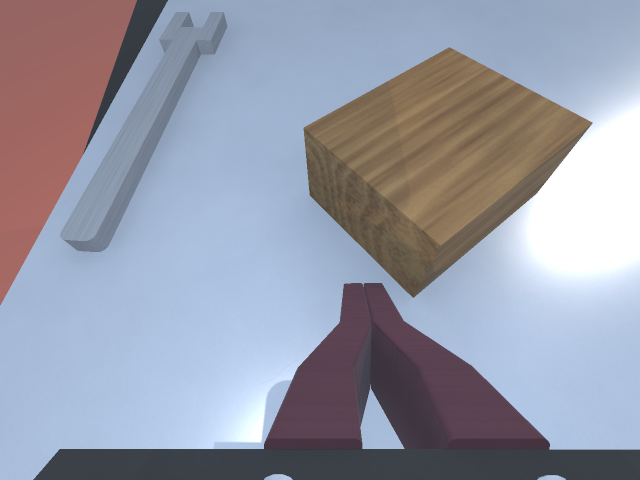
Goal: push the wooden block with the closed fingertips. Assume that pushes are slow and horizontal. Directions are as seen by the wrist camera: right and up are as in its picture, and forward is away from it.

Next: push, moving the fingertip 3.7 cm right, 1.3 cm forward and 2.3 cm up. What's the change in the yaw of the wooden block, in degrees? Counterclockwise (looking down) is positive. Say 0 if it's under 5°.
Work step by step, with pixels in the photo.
The push goes from [362, 313] to [463, 239].
In the photo, it goes mostly right.
The center of mass is at [432, 164]. Projected to the push's height, it's at [430, 170].
The push's line passes below the center of mass.
Pushing right, below the center of mass, turns it counterclockwise.
Answer: 23
